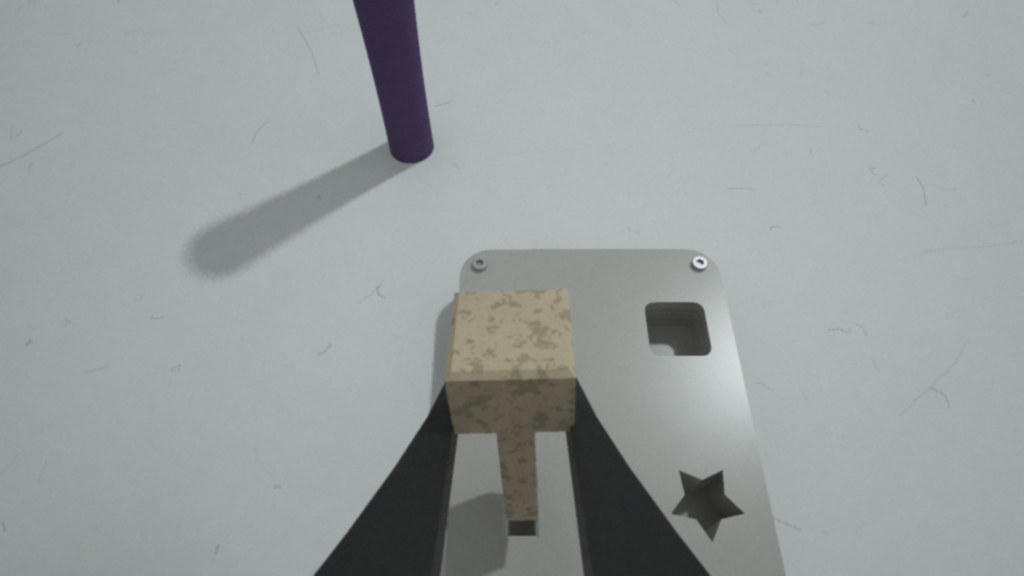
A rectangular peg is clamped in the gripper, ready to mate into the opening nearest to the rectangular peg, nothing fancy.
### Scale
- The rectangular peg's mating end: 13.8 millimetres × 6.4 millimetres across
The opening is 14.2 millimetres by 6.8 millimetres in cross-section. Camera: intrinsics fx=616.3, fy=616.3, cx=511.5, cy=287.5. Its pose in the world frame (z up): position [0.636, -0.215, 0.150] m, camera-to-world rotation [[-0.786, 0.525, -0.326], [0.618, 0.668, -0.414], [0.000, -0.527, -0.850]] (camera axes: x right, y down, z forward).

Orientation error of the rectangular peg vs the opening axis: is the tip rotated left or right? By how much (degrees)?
3° right
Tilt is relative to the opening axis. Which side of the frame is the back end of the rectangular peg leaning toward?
Left
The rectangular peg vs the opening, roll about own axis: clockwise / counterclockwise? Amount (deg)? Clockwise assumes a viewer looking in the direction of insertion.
0°
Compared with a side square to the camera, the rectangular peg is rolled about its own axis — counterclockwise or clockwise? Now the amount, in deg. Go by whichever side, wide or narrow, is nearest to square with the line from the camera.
3° clockwise
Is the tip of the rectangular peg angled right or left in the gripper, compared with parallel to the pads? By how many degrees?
3° right
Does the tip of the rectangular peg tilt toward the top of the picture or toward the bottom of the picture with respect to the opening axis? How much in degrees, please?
16° down
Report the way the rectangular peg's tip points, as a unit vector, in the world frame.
[0.13, 0.25, -0.96]
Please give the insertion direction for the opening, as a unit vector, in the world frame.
[0.00, 0.00, -1.00]
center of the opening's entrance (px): (520, 501)
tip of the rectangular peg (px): (521, 489)
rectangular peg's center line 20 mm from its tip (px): (517, 433)
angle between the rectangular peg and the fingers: 72°
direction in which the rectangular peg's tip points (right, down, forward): [0.05, 0.74, 0.67]
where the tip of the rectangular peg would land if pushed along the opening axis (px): (521, 502)
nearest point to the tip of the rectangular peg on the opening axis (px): (520, 489)
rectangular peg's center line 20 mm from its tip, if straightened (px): (523, 462)
